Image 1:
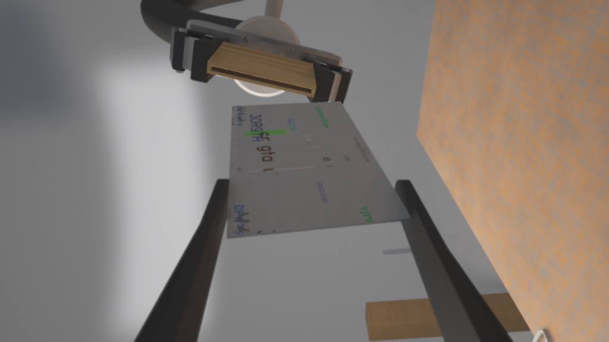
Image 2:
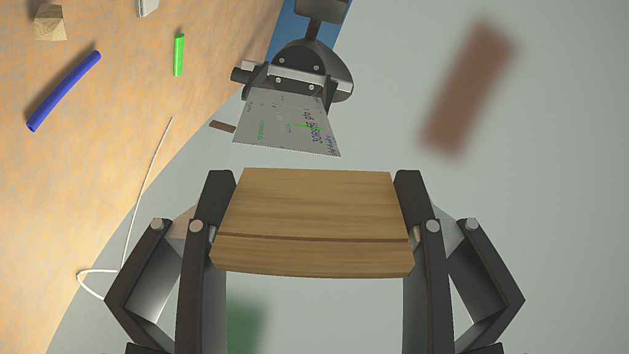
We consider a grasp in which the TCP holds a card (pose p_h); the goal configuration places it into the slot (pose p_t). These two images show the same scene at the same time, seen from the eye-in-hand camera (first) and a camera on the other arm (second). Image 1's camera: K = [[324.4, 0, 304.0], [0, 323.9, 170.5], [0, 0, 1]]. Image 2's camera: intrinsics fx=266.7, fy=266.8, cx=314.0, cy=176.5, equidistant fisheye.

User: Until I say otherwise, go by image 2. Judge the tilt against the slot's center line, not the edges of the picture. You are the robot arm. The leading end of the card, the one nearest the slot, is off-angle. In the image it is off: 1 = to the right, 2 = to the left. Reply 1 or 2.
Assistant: 1
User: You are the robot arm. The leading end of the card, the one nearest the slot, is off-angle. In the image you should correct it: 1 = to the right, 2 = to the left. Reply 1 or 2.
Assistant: 2
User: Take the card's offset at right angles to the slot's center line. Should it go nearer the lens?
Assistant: Yes
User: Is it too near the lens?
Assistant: No
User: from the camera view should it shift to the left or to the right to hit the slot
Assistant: to the right
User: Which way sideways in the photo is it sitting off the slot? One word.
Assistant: left
